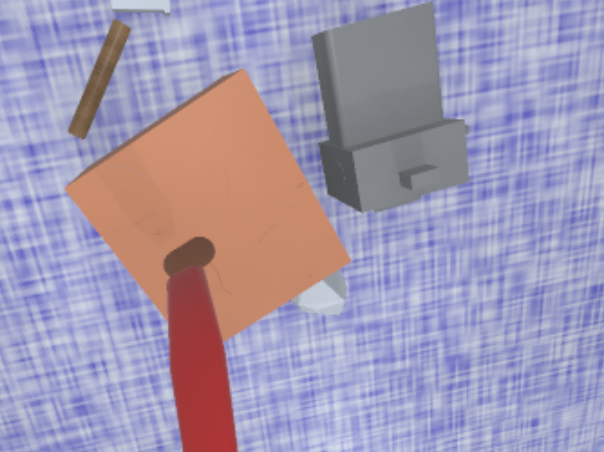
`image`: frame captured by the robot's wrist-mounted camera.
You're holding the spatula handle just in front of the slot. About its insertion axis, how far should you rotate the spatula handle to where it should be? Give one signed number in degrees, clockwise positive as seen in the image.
-7°
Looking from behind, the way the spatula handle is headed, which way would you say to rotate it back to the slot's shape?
Counterclockwise.
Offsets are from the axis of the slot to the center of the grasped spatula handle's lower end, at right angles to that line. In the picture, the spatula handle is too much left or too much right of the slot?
Too much left
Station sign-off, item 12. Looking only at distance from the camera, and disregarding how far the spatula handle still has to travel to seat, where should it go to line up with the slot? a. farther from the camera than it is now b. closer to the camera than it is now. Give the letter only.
b
